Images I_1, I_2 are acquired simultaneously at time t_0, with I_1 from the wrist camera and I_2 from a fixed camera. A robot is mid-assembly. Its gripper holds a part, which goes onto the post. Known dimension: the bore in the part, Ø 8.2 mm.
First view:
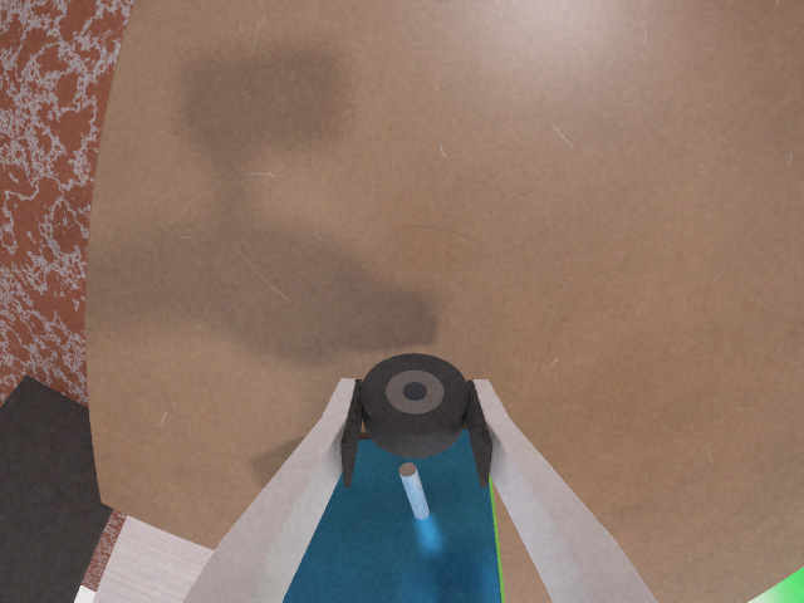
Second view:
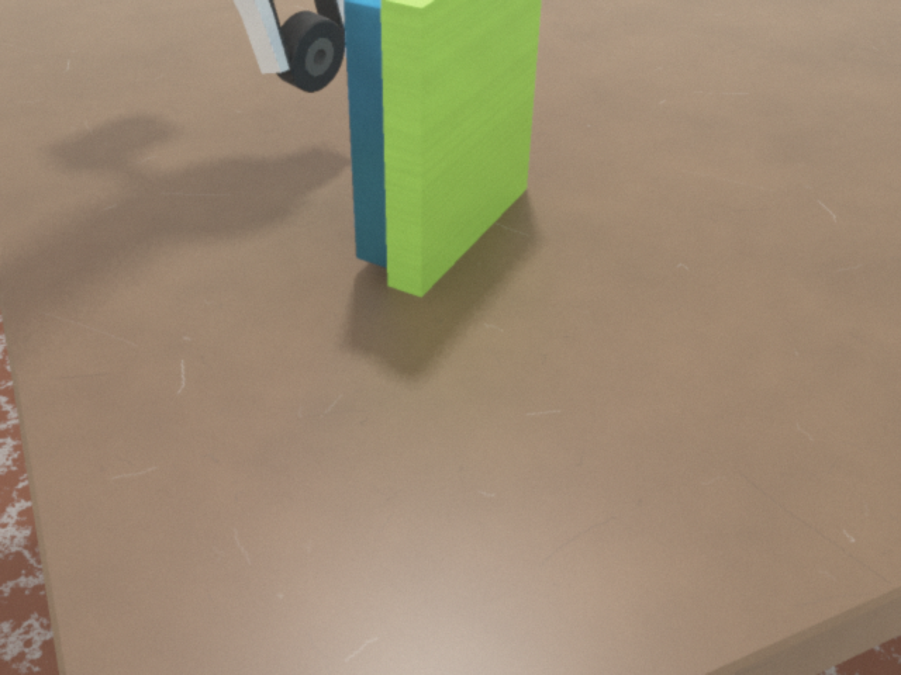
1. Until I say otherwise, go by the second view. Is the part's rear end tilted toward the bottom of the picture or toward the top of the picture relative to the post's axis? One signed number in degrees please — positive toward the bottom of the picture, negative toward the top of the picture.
-9

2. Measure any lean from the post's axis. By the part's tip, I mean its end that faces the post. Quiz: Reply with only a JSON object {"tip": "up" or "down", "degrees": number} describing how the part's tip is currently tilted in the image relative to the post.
{"tip": "down", "degrees": 9}

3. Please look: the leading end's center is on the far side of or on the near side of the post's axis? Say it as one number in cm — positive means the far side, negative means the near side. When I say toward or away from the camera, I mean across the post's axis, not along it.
0.72

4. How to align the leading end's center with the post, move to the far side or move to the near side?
Near side

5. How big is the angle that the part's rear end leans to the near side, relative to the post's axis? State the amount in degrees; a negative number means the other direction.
-8

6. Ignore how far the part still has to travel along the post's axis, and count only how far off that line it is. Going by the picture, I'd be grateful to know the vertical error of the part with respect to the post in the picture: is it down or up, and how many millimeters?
Up, 3.5 mm

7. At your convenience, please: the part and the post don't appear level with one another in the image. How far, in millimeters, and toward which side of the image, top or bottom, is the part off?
Toward the top, 3.5 mm

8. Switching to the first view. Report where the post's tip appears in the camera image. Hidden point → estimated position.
(407, 469)

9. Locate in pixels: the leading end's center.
(414, 416)

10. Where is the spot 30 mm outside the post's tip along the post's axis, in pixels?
(392, 421)

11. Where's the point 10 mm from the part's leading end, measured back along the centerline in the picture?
(414, 398)

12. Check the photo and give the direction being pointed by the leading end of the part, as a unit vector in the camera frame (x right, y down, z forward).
[0.00, 0.79, 0.61]

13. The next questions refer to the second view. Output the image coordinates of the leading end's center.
(319, 57)

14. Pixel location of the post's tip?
(366, 76)

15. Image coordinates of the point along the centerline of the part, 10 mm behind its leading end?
(305, 50)

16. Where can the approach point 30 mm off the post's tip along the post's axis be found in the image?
(312, 63)

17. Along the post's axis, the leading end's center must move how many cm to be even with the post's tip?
3.13 cm

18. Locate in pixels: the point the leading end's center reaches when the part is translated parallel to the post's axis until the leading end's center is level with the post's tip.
(375, 70)

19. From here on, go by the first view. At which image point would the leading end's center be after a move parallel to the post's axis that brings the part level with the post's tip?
(427, 467)

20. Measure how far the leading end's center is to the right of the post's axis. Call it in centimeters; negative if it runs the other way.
0.78

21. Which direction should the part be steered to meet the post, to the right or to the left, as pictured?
It should be steered to the left.
